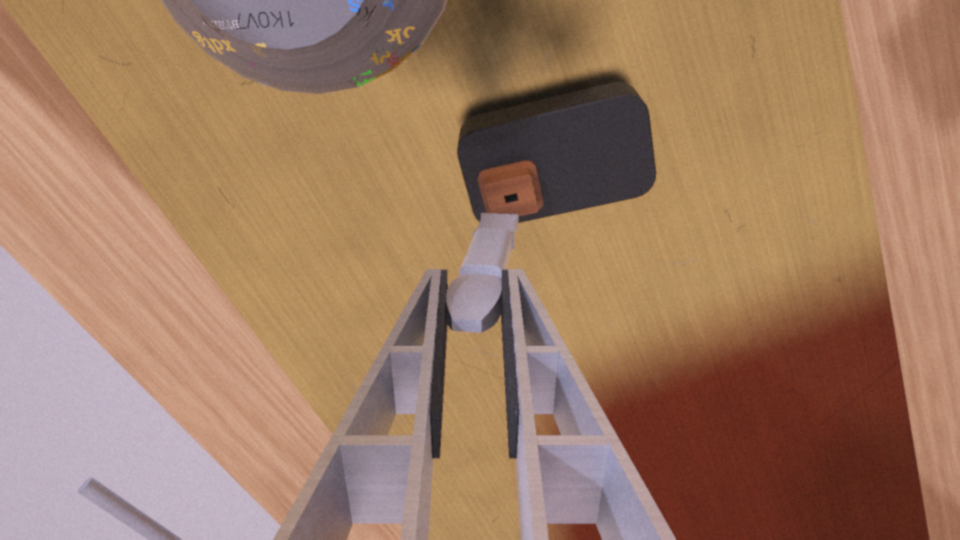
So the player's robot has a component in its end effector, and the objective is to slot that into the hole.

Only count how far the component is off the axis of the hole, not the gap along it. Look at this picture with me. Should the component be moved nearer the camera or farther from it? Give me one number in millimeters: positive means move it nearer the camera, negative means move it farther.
+1 mm

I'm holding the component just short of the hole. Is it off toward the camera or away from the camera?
It's off away from the camera.

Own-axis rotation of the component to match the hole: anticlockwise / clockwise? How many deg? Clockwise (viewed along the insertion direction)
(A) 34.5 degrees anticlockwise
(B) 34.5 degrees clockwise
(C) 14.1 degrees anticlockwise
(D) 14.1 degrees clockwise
C

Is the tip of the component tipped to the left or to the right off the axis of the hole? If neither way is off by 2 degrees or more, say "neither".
Right

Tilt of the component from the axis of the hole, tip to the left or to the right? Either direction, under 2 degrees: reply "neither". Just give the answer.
Right

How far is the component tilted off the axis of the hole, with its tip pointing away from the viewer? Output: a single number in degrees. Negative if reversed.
+10.4

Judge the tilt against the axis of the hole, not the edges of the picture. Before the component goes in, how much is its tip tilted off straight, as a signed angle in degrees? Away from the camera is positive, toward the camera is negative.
+10.4°
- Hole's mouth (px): (511,198)
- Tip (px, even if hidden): (500,216)
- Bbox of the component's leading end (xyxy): [495, 213, 505, 219]
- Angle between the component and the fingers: 14.4 degrees
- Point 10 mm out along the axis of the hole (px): (512,211)
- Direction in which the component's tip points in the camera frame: [0.12, -0.34, 0.93]
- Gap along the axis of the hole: 11 mm
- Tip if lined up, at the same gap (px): (512,212)
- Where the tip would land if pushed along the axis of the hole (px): (500,202)
